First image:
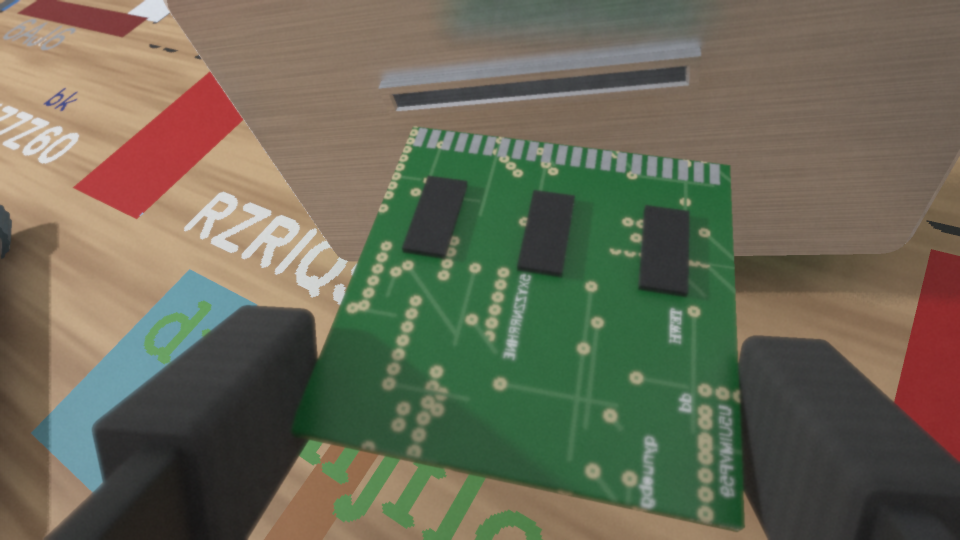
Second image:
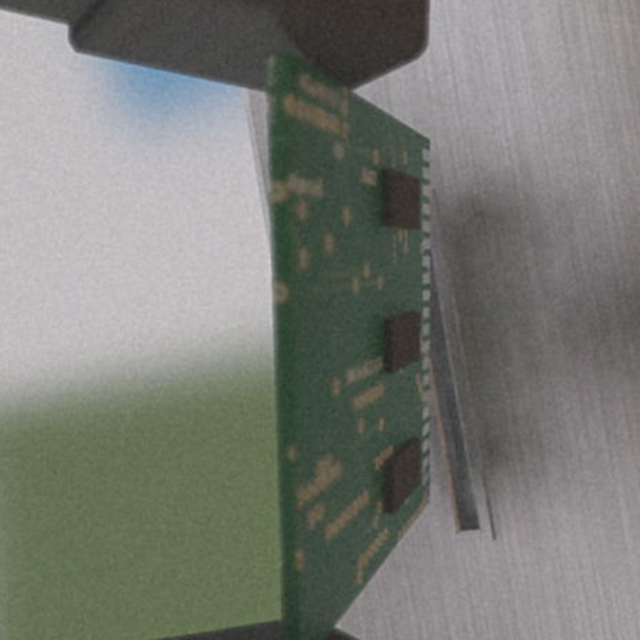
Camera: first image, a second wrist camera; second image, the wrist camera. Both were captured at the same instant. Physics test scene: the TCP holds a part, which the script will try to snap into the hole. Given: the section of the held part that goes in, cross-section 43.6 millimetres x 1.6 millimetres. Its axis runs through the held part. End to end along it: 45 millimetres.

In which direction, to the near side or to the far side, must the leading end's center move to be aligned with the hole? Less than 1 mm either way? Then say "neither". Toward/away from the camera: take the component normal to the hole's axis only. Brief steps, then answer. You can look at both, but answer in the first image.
The first image: leading end at (564, 148), hole at (530, 90)
The second image: leading end at (423, 326), hole at (440, 368)
Let g be the gap along the axis, d the offset away from the first image's camera, and s the offset to the right in the first image
s ≈ 5.8 mm
In the first image it looks 7.1 mm out along the axis: 0.61 g + 0.79 d - 0.04 s = 7.1
In the second image it looks 0.7 mm out along the axis: 0.22 g - 0.93 d - 0.3 s = 0.7
Solving: g = 11.8 mm, d = 0.2 mm
Answer: neither
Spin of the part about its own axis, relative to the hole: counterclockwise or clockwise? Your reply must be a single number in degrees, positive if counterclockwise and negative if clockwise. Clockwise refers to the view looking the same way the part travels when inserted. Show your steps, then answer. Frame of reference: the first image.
Across its leading end, its midline runs from (416, 129) to (726, 167)
Matched to the hole, that would run from (422, 150) to (732, 145)
So it's rolled about 11° clockwise
Answer: -11
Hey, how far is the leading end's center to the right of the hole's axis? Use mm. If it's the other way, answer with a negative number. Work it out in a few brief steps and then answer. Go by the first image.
Leading end at (564, 148), hole at (530, 90)
Gap along the axis ≈ 11.8 mm
Pushed straight in, it lands at (569, 94)
Its miss has a component of 38.7 px right
Scale that way ≈ 6.64 px/mm
Offset = 38.7 / 6.64 = 5.8 mm
Answer: +5.8
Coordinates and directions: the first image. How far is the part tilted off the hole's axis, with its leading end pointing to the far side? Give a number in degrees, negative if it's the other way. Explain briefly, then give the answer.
If it were straight, the part would be seen about 43° from end-on
It's seen about 44° from end-on
Its rear end leans 44 - 43 = 1° to the far side, so its leading end points to the near side
Answer: -1
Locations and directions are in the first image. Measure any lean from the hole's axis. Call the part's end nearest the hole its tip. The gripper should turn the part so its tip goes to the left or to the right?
So the tip goes to the left.
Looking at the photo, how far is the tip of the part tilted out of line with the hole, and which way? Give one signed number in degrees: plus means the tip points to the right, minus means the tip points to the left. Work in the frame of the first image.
4°
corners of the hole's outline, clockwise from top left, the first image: (392, 96), (687, 68), (685, 83), (397, 109)
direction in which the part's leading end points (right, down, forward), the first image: [0.21, -0.81, 0.55]
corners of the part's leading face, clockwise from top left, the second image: (416, 143), (430, 142), (430, 499), (417, 497)
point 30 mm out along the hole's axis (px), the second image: (377, 385)
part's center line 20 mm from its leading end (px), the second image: (379, 342)
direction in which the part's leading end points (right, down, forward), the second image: [0.39, -0.15, 0.91]
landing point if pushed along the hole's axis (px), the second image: (443, 325)
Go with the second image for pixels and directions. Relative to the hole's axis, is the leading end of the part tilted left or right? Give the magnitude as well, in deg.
left, 1°
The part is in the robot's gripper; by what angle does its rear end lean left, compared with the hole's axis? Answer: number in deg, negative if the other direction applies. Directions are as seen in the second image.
-1
